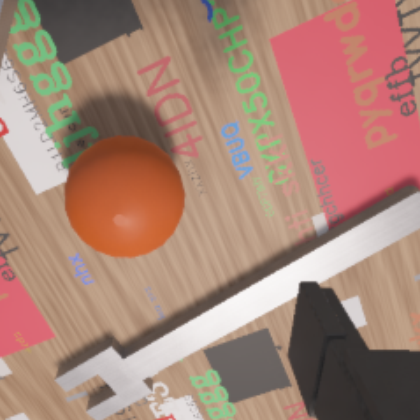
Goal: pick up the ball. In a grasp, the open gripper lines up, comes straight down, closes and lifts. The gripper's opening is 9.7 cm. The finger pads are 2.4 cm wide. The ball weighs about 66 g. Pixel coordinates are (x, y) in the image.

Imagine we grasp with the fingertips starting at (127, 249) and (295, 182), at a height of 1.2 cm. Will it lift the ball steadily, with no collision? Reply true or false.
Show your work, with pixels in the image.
Way in: a finger hits the ball at (110, 255).
Answer: false
